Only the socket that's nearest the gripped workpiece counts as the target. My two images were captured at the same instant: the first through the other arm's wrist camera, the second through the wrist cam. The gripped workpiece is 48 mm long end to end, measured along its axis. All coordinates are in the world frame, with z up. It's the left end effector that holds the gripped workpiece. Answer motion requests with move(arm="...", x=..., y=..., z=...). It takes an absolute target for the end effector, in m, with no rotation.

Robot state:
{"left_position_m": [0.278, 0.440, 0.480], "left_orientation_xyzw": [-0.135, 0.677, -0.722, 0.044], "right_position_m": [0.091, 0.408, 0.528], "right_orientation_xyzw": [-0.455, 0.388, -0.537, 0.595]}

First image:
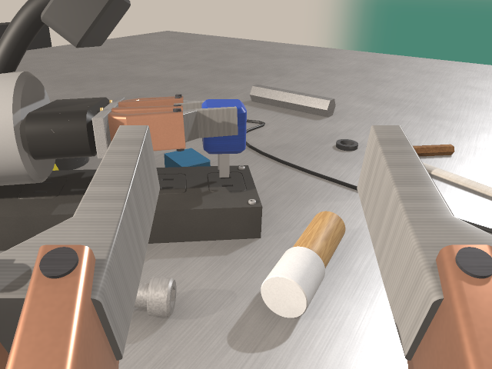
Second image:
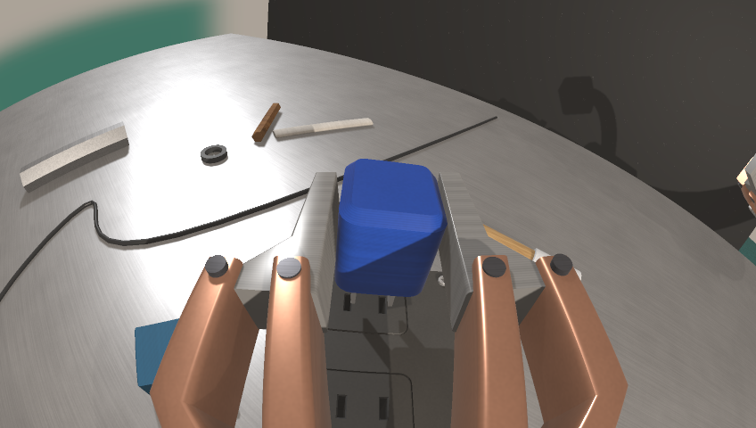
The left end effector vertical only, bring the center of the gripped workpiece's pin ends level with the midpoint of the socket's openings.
move(arm="left", x=0.278, y=0.440, z=0.473)
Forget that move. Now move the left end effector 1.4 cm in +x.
move(arm="left", x=0.292, y=0.440, z=0.480)
